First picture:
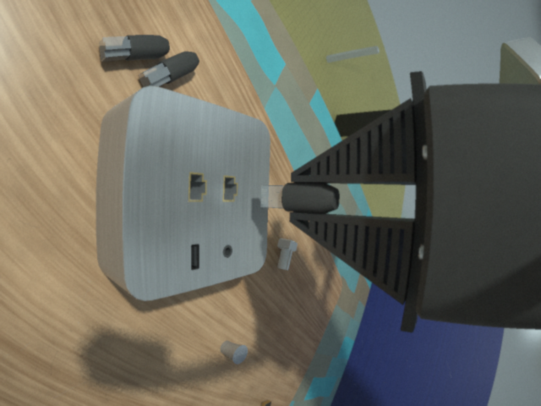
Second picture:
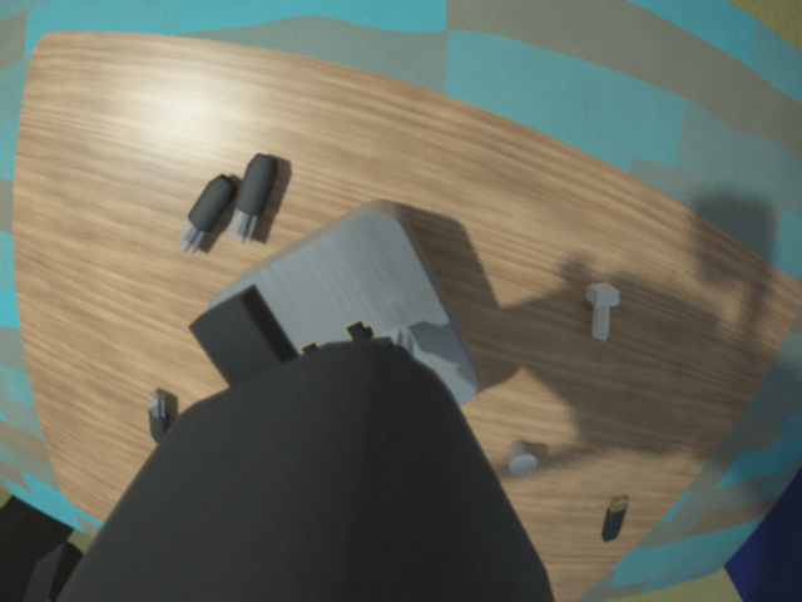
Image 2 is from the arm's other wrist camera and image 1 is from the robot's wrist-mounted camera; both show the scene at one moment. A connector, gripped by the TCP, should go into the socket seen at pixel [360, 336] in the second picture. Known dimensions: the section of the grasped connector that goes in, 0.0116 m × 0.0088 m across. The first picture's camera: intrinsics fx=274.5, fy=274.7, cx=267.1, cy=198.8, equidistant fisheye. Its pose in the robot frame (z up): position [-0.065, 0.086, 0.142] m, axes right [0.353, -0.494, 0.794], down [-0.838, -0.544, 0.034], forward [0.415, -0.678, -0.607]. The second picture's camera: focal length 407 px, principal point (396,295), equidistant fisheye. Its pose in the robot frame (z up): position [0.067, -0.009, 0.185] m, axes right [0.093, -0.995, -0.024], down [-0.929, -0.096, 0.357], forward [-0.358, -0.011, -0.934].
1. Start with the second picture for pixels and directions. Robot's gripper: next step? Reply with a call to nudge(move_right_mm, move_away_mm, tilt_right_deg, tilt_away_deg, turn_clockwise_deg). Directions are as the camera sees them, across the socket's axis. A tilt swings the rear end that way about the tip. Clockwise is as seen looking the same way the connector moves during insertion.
nudge(-14.4, 6.1, 0, 0, 0)
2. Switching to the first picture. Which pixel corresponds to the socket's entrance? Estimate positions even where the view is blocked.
(229,188)
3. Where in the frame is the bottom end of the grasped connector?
(264,196)
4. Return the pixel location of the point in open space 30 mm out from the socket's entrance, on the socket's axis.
(275,189)
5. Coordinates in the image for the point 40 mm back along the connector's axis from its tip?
(332,198)
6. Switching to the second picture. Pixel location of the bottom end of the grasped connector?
(397,342)
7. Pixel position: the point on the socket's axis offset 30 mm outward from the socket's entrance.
(351,376)
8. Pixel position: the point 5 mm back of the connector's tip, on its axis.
(397,348)
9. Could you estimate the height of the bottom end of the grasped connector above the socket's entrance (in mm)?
12.1 mm
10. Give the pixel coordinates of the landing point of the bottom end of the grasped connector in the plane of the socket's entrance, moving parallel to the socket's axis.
(398,328)
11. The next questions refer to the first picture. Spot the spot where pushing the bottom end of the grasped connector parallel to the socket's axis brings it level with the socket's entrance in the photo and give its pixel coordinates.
(247,195)
